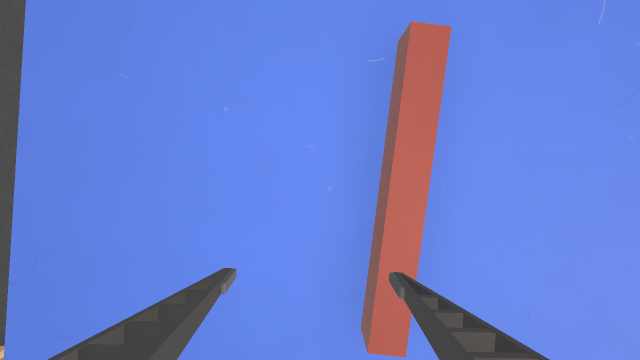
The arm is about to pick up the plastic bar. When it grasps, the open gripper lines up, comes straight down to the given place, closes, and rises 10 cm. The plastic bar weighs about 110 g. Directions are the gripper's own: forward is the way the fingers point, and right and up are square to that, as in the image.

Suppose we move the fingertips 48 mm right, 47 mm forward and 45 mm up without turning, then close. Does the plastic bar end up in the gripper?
Yes.

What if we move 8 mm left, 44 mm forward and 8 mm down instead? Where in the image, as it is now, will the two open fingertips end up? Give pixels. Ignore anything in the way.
(242, 258) and (356, 261)

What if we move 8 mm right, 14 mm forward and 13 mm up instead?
(261, 237) and (399, 240)

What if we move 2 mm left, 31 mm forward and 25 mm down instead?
(246, 295) and (368, 298)
